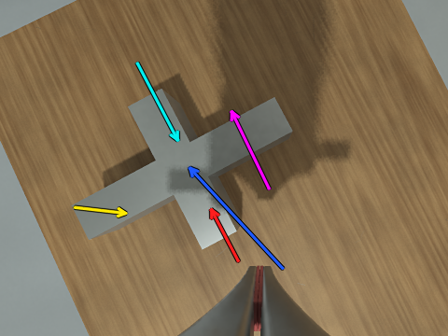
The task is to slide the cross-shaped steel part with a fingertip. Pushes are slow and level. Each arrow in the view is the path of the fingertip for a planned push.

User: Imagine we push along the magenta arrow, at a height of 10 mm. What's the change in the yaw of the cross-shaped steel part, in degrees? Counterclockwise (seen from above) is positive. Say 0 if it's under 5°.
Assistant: 33
